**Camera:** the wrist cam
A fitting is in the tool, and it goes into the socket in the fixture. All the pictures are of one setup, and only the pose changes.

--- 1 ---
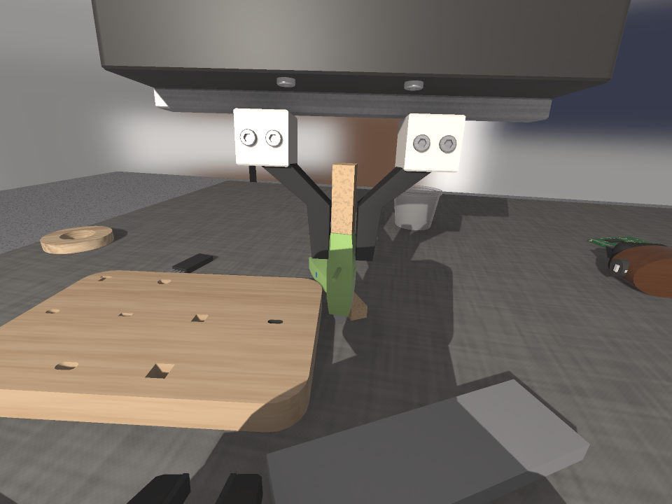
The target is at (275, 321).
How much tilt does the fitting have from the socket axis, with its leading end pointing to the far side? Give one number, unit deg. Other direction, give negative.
0.7
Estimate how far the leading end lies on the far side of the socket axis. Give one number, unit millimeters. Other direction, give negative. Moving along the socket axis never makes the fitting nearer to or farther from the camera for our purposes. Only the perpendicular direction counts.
-2.6
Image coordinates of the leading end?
(339, 323)
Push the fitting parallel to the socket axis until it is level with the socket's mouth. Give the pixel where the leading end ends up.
(339, 323)

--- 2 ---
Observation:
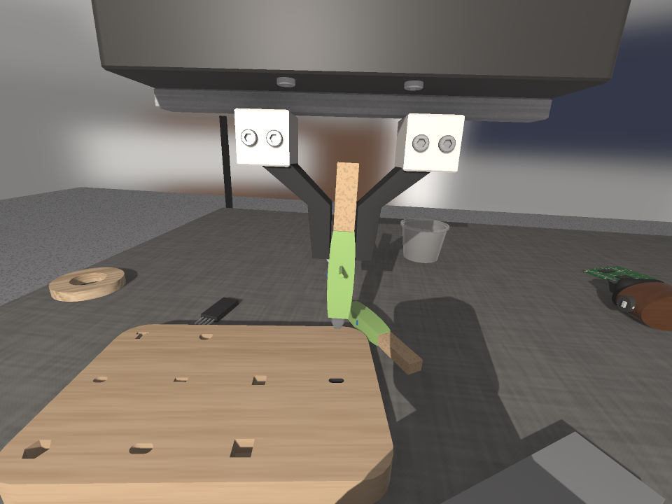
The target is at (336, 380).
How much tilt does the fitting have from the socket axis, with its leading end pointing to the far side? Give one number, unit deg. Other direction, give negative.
-4.4
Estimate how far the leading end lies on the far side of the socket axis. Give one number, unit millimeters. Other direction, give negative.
3.1
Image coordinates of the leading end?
(337, 328)
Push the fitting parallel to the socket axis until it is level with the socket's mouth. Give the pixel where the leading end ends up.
(335, 375)

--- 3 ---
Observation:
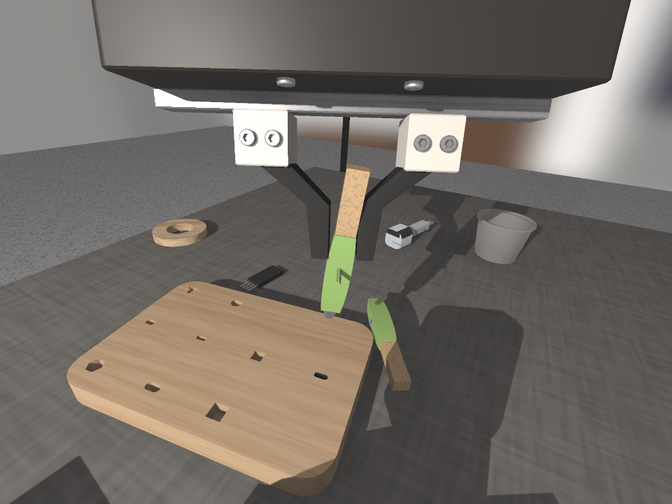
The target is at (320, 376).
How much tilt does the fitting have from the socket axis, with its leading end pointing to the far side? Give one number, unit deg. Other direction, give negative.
0.4
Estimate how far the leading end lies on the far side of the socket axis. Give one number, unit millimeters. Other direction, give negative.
6.6
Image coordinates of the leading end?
(328, 317)
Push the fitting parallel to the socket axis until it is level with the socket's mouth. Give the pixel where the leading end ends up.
(325, 364)

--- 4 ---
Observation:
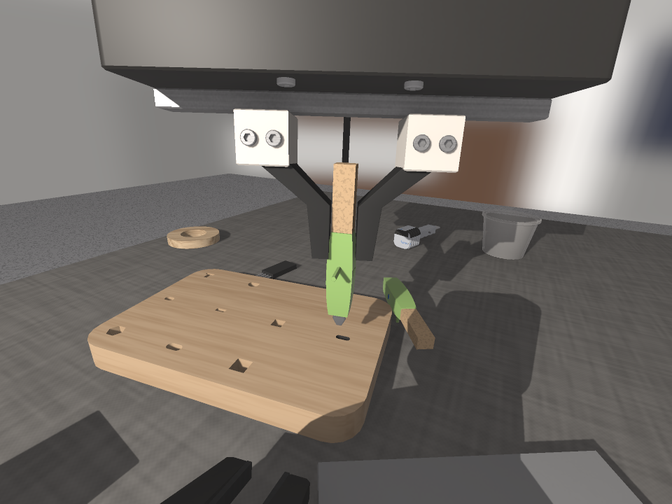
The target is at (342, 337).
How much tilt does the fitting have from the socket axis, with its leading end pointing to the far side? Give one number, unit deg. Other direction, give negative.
0.0
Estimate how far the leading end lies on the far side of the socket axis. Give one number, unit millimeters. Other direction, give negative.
-6.4
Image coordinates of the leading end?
(338, 324)
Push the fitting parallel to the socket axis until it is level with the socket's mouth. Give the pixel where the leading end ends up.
(337, 346)

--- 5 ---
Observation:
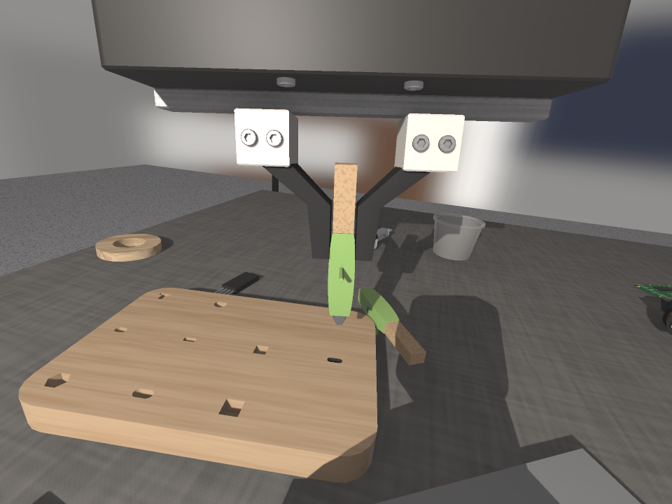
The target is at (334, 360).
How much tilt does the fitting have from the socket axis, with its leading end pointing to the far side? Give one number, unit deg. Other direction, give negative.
0.5
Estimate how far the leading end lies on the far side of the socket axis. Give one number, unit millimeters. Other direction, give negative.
3.6
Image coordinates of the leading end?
(339, 324)
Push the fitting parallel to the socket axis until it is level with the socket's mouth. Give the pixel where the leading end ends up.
(336, 354)
